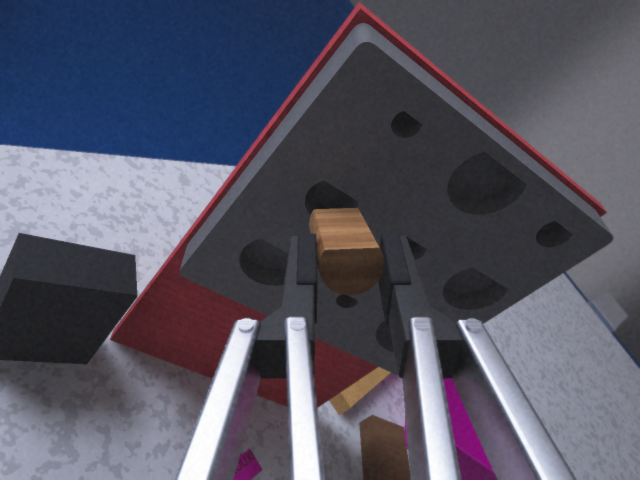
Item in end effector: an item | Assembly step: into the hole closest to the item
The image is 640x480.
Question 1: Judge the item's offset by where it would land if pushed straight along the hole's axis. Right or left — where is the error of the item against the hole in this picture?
Right
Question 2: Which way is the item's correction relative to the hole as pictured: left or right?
Left
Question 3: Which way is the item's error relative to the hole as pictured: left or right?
Right
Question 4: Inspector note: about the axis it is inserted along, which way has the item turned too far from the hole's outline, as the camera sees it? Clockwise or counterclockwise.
counterclockwise
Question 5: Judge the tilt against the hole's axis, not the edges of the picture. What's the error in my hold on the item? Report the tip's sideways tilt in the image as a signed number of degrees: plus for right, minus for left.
-6°
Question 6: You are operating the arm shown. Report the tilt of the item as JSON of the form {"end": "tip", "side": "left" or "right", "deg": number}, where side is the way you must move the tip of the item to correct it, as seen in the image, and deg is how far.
{"end": "tip", "side": "right", "deg": 6}
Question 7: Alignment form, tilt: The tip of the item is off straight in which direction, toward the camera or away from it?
The tip is off straight by 20° away from the camera.
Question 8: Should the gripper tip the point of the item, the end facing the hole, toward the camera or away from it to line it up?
Toward the camera
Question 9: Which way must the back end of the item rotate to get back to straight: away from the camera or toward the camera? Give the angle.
Away from the camera, 20°
